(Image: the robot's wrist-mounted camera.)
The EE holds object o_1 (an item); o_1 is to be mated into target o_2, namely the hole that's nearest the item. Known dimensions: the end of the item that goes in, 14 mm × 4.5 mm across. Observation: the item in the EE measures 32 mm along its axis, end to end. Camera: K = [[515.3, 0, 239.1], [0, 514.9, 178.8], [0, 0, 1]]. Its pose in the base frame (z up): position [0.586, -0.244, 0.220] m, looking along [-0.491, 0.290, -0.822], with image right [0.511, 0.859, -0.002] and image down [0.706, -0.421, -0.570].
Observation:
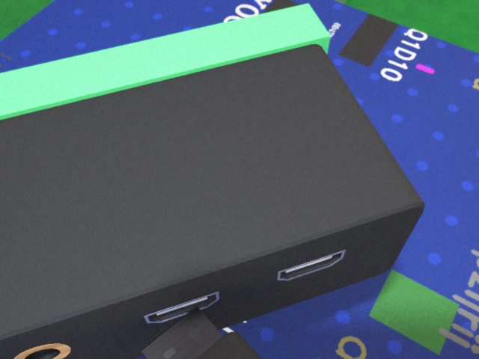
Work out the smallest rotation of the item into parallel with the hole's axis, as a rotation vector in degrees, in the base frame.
[0, 1, -22]
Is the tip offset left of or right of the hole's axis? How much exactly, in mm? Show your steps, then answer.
Tip at (170, 330), hole at (183, 309)
Gap along the axis ≈ 4.0 mm
Pushed straight in, it lands at (165, 312)
Its miss has a component of 18.1 px left
Scale that way ≈ 4.83 px/mm
Offset = 18.1 / 4.83 = 3.7 mm
=> 3.7 mm left
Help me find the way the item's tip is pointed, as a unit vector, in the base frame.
[-0.98, -0.18, -0.01]
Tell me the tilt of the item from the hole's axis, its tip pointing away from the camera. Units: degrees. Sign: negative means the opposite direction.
+1
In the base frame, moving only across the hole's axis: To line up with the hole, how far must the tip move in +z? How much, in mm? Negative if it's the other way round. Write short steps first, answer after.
Move right ≈ 3.7 mm, along [0.20, 0.98, 0.00]
Move away from the camera ≈ 1.2 mm, along [0.00, 0.00, -1.00]
z: 3.7 × 0.0 + 1.2 × -1.0 = -1.2 mm
=> -1.2
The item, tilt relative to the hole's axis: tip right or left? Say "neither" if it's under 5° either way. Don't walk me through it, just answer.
Left
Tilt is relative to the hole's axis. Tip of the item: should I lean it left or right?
Right.
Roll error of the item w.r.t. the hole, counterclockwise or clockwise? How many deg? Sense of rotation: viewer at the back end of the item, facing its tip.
0°
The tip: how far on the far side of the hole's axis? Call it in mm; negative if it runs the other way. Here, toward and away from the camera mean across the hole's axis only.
-1.2
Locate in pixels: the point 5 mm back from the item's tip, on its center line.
(185, 349)
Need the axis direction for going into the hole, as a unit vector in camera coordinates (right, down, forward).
[-0.33, -0.78, 0.54]
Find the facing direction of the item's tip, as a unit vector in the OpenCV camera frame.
[-0.66, -0.61, 0.44]
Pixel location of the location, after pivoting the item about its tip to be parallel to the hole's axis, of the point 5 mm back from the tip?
(176, 354)
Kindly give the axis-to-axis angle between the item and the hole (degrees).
22
